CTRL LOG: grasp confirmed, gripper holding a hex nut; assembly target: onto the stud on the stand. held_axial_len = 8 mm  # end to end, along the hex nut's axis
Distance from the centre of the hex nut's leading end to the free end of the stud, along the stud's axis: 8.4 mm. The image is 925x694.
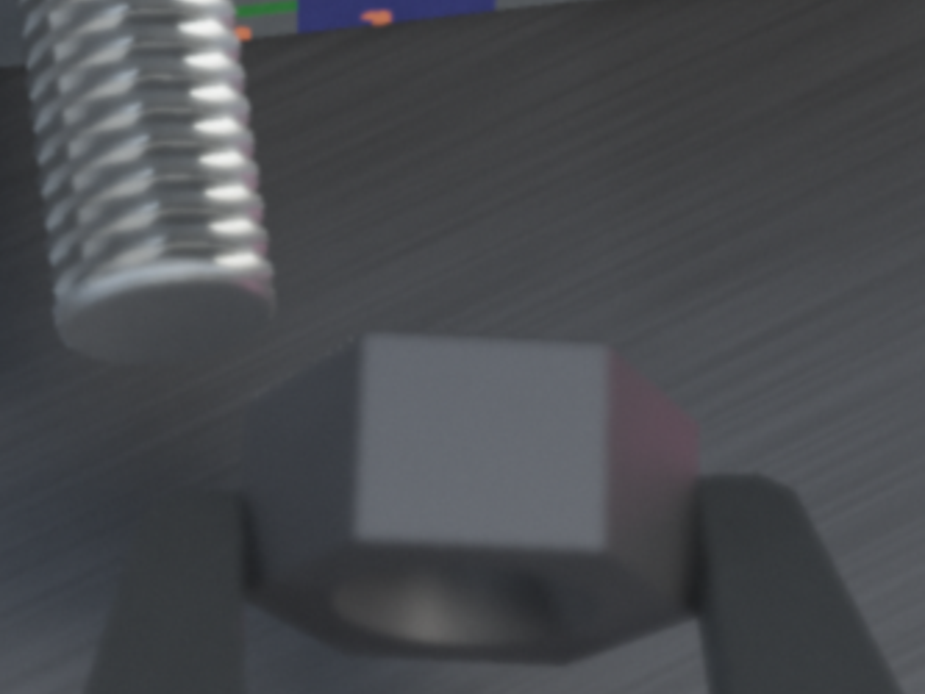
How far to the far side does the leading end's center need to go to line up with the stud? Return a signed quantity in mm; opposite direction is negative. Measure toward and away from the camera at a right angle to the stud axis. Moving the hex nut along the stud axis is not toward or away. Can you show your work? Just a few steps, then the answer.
Leading end at [473, 407], stud at [168, 323]
Gap along the axis ≈ 8.4 mm
Pushed straight on, it lands at [442, 221]
Its miss has a component of 60.9 px to the near side
Scale that way ≈ 9.42 px/mm
Offset = 60.9 / 9.42 = 6.5 mm
Final answer: 6.5
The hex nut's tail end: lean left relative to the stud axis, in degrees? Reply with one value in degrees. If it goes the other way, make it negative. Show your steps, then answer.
Leading end at [473, 407]
10 mm back along its center line: [465, 642]
If it were straight, that would be at [511, 640]
The difference has a component of 45.4 px left
At about 25.14 px/mm, that's 45.4 / 25.14 = 1.8 mm
Its tail end leans asin(1.8 / 10) = 10° that way, so its leading end points right
Final answer: 10
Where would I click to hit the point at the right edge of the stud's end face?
[276, 307]
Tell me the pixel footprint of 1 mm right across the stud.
22.8
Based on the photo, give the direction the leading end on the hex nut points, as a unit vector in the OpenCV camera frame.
[0.04, -0.96, 0.29]
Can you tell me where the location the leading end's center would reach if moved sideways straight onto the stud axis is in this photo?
[191, 501]
